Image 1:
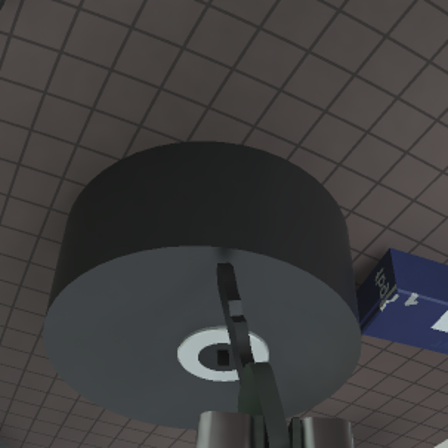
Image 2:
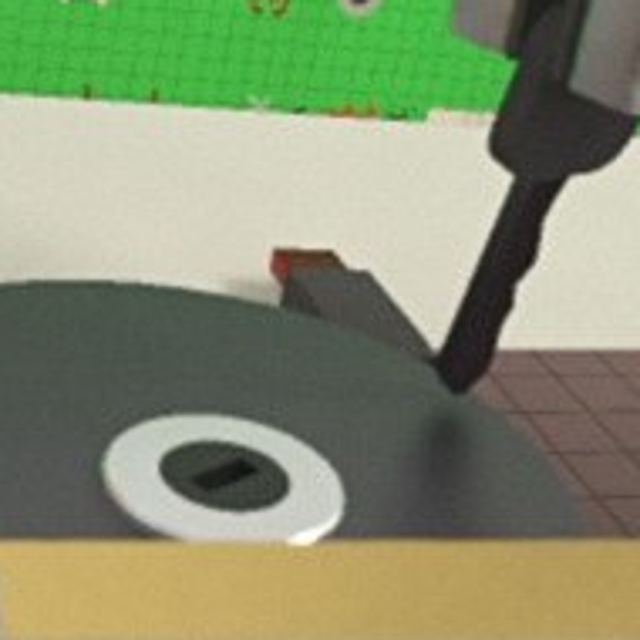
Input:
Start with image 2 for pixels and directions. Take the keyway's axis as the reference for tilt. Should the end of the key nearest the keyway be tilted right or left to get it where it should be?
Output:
right
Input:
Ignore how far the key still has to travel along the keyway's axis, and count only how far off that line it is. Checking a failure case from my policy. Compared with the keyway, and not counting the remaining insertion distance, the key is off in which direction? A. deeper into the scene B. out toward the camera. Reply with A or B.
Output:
A
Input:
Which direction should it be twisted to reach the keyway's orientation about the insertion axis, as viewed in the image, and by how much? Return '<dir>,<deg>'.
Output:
counterclockwise,7
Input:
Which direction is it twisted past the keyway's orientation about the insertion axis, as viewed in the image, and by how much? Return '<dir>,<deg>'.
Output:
clockwise,7
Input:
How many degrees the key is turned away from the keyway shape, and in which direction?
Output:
7° clockwise
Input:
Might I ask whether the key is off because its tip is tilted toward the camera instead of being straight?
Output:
No
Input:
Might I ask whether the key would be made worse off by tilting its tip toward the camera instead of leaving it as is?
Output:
No
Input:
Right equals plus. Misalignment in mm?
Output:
21.7 mm
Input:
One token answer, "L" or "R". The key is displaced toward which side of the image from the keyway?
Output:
R
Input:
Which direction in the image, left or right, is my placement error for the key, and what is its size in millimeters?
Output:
Right, 21.7 mm
